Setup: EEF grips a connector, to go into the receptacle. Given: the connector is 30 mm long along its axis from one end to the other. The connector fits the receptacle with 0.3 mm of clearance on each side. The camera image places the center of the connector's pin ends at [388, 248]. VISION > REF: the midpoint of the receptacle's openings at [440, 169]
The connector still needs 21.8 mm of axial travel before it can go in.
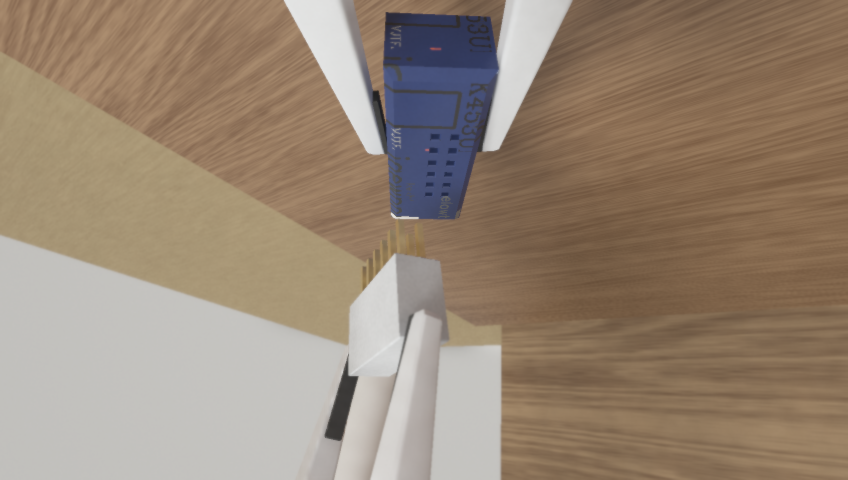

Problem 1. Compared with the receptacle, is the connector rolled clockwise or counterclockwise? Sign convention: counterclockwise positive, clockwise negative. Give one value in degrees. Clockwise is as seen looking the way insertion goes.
-25

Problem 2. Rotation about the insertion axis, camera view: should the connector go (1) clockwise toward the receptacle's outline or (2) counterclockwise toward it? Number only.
2

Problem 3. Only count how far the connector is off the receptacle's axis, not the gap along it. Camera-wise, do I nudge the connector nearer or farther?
nearer

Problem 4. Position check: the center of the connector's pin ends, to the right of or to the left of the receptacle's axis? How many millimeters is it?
Left, 14.6 mm

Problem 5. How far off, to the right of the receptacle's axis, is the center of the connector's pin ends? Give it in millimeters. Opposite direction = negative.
-14.6

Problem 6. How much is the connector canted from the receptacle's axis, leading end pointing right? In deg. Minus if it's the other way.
-4

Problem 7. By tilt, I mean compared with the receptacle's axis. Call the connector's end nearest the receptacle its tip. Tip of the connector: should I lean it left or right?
Right.

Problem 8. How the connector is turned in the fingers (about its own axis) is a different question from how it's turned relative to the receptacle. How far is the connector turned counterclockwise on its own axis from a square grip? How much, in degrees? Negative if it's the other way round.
1

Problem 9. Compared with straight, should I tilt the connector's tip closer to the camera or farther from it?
Closer to the camera.

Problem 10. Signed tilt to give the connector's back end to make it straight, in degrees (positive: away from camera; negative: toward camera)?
+5°

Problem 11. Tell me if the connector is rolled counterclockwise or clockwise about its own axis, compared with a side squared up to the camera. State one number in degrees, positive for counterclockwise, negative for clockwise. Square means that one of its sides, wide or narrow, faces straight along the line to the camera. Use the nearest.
-24

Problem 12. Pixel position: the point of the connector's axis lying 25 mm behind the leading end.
[392, 339]

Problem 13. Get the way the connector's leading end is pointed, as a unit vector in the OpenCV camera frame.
[-0.09, -0.85, 0.53]

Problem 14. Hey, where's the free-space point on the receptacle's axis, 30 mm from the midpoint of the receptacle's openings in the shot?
[445, 266]

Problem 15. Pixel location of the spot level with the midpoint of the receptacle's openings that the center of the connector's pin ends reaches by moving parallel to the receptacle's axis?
[390, 182]
